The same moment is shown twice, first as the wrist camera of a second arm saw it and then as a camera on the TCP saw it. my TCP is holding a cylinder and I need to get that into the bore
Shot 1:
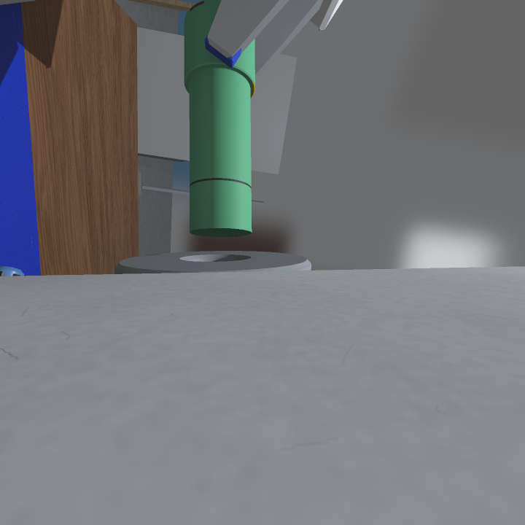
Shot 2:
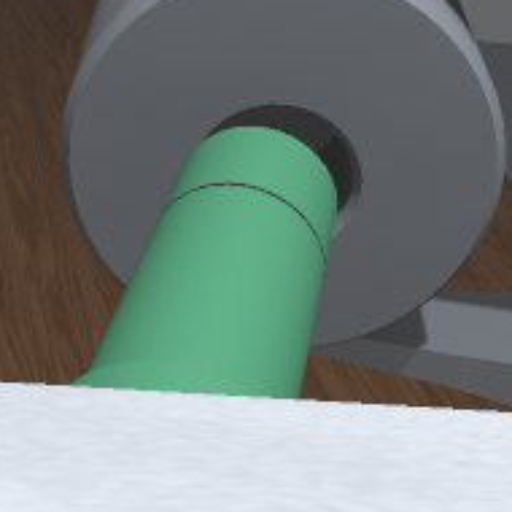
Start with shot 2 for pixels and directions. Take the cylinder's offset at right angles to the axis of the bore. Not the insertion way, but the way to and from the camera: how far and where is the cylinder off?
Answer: 2.9 mm too close to the camera
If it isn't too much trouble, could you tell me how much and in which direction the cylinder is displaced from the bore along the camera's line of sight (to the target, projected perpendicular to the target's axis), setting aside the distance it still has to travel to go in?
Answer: 2.9 mm toward the camera
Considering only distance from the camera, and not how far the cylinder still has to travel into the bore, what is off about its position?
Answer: It is too close to the camera
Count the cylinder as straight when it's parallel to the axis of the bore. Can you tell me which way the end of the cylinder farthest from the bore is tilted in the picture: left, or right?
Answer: Left
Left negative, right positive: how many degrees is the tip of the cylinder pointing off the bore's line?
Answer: 9°
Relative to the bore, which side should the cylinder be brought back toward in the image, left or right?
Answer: Right
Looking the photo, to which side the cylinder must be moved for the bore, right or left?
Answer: Right
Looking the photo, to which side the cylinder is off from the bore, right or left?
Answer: Left
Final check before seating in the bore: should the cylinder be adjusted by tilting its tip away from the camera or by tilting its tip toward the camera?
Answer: It should be adjusted by tilting its tip 2° toward the camera.
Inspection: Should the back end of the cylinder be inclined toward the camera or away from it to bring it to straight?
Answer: The back end should be inclined 2° away from the camera.
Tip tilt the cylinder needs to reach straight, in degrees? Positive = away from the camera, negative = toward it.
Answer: -2°
